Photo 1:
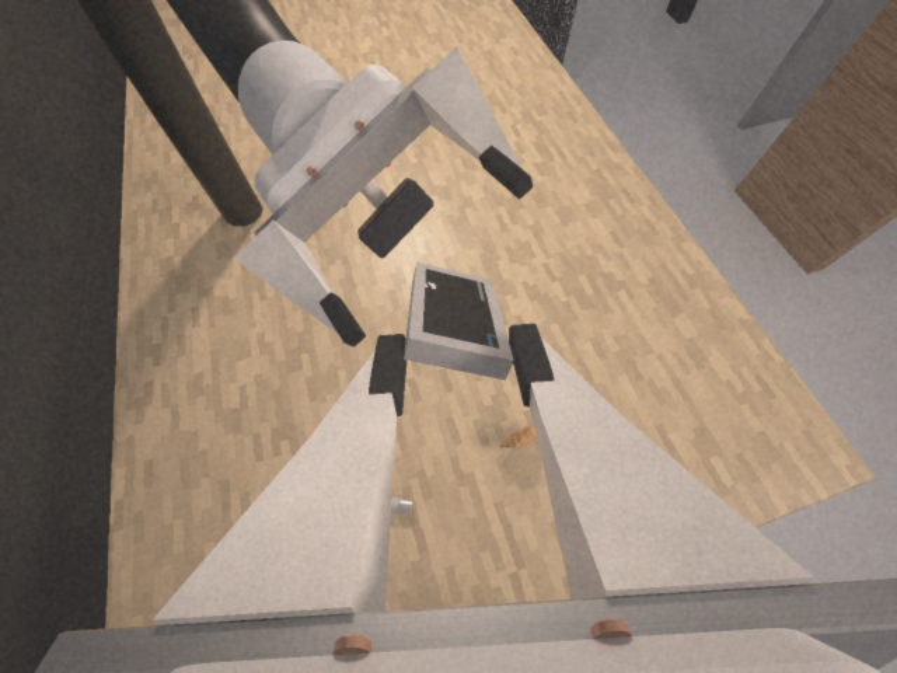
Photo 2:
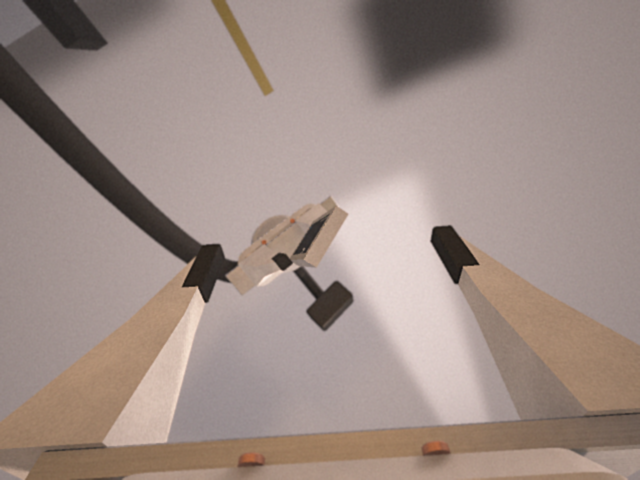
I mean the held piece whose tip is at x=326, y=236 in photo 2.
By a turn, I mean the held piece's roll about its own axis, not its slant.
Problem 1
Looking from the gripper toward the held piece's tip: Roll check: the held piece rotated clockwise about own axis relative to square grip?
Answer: Yes
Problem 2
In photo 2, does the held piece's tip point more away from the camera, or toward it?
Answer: Toward
